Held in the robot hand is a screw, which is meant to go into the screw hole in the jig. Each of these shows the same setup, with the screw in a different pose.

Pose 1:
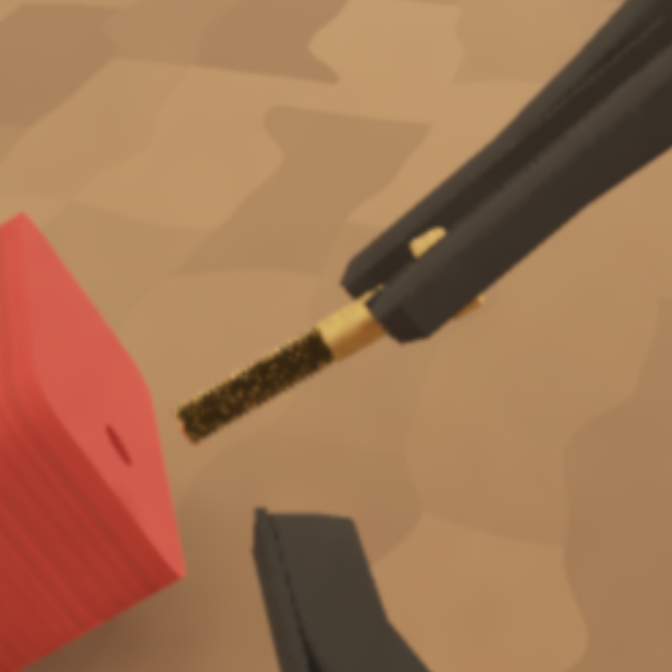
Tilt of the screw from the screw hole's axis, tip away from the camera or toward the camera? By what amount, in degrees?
Toward, 1°

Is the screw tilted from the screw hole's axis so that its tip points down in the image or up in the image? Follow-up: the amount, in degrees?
0°
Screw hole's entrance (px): (118, 446)
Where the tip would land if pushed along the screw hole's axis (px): (120, 464)
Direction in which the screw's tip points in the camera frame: [-0.84, 0.49, 0.23]

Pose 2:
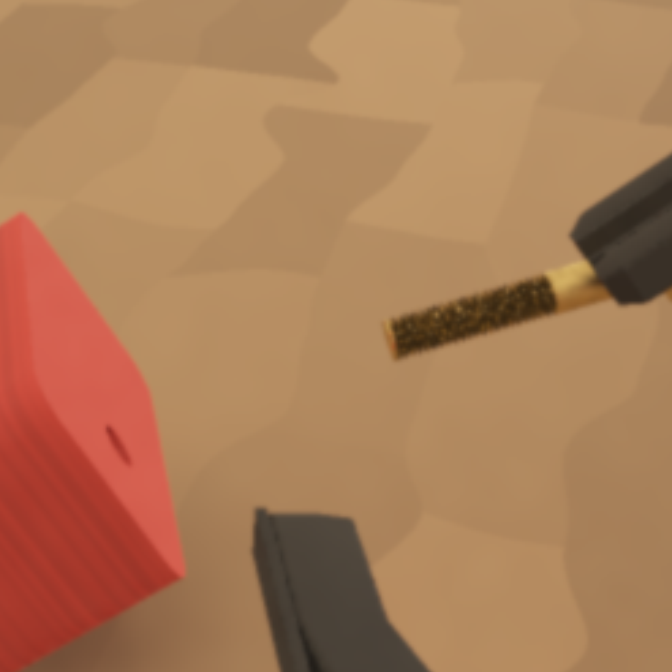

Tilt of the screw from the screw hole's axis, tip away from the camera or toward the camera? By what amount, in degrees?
Toward, 11°

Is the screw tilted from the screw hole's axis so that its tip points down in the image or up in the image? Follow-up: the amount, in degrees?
Up, 14°
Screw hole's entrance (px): (118, 446)
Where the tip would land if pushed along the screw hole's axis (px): (145, 483)
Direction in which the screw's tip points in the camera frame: [-0.96, 0.28, 0.05]

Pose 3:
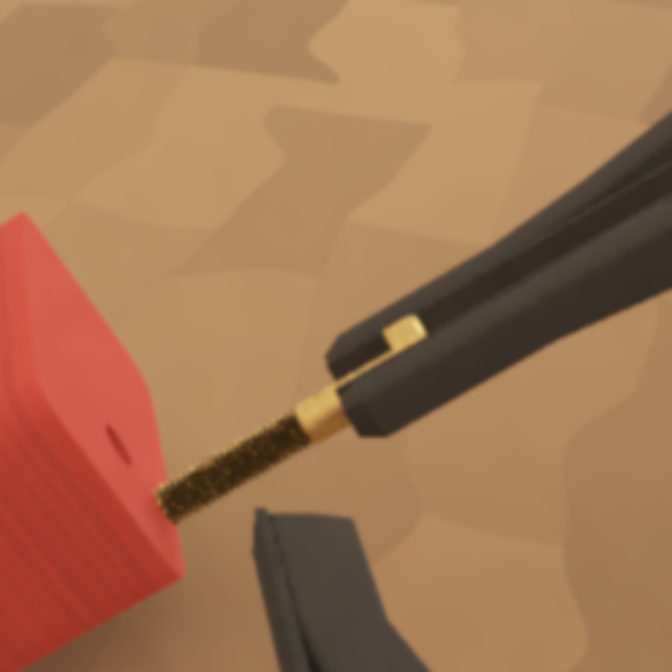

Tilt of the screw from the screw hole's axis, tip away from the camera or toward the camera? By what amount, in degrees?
Toward, 3°
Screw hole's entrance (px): (118, 446)
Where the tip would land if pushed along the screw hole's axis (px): (158, 511)
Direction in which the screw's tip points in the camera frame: [-0.84, 0.50, 0.20]

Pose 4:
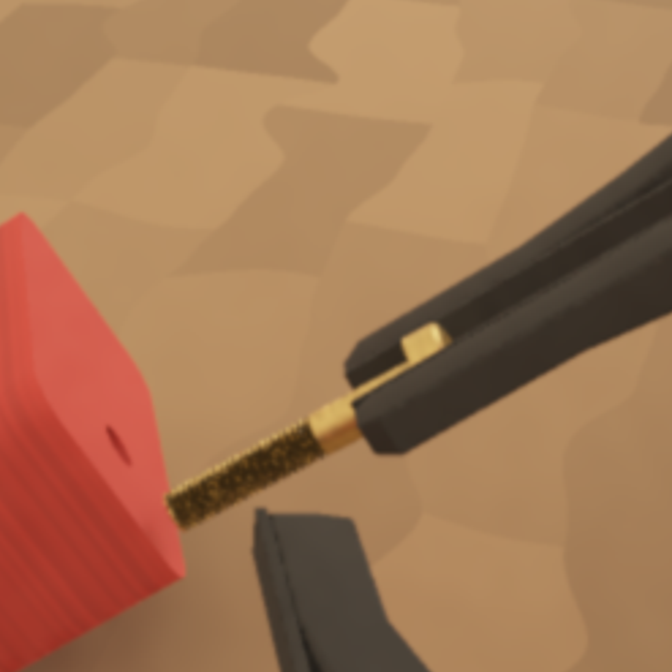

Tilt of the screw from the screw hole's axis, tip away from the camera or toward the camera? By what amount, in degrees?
Away, 5°

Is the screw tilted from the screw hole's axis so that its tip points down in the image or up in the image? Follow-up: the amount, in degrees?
Up, 2°
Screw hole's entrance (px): (118, 446)
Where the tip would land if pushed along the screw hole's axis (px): (152, 525)
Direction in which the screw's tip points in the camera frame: [-0.83, 0.46, 0.32]

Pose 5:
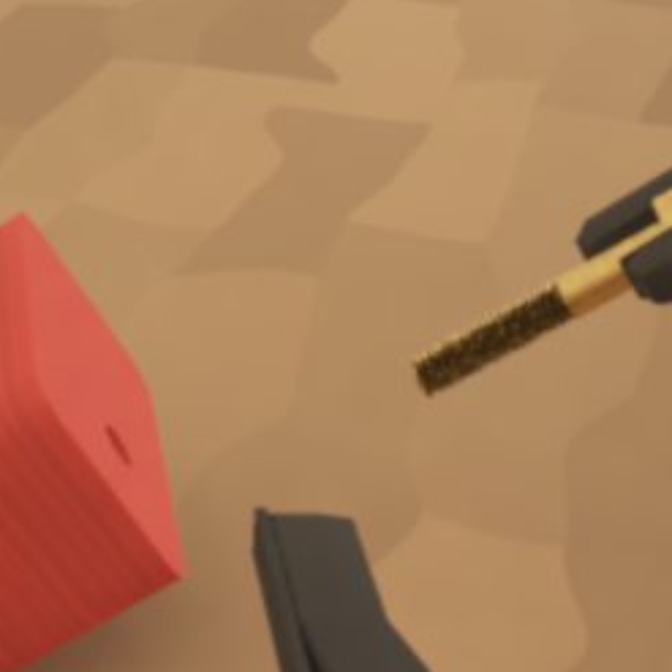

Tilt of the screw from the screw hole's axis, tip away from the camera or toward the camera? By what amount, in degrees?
Away, 9°

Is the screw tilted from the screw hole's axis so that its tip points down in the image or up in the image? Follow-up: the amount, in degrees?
Up, 1°
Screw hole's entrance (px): (118, 446)
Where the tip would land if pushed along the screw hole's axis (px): (172, 522)
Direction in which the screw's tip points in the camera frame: [-0.80, 0.46, 0.39]

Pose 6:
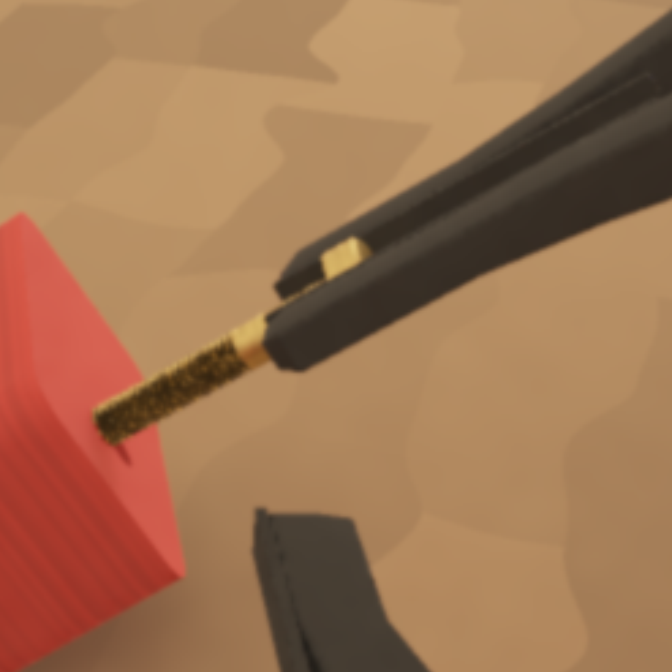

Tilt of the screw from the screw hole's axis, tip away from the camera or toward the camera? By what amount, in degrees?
Away, 8°

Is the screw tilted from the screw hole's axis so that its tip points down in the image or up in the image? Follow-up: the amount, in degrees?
Up, 2°
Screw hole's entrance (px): (118, 446)
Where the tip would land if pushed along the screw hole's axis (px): (98, 430)
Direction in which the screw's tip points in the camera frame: [-0.81, 0.45, 0.37]
